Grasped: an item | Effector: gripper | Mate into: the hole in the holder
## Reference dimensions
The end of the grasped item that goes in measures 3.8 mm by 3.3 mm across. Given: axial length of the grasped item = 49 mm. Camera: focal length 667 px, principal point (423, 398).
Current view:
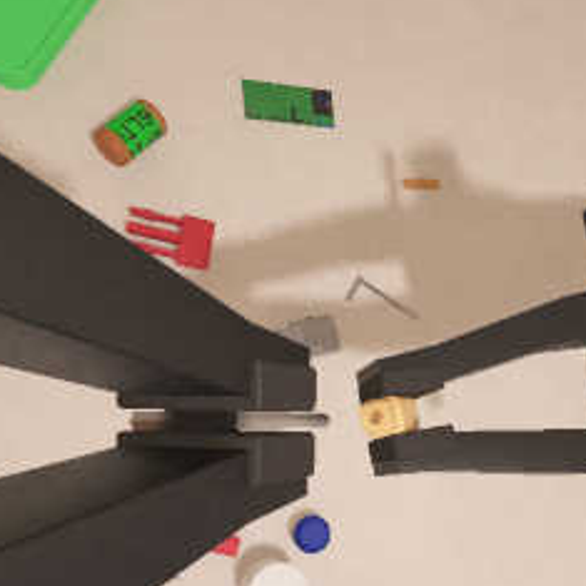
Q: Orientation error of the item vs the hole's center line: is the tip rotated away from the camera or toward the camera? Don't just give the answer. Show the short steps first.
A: If it were straight, the item would be seen about 25° from end-on
It's seen about 21° from end-on
Its back end leans 25 - 21 = 4° toward the camera, so its tip points away from the camera
Answer: Away

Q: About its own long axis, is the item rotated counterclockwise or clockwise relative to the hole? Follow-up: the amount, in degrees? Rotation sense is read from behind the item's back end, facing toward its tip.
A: Can't tell exactly from this view: probably between 16° clockwise and 29° counterclockwise. I'd look again from closer, or from another side.

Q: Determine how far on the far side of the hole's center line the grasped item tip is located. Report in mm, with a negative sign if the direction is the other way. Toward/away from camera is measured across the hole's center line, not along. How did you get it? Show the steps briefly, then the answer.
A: Tip at (323, 420), hole at (374, 417)
Gap along the axis ≈ 26.5 mm
Pushed straight in, it lands at (363, 419)
Its miss has a component of 10.9 px away from the camera
Scale that way ≈ 3.41 px/mm
Offset = 10.9 / 3.41 = 3.2 mm
Answer: 3.2
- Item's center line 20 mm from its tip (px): (287, 420)
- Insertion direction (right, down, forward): [0.28, 0.02, 0.96]
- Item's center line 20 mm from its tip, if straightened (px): (282, 421)
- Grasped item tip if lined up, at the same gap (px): (335, 417)
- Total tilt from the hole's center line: 3°
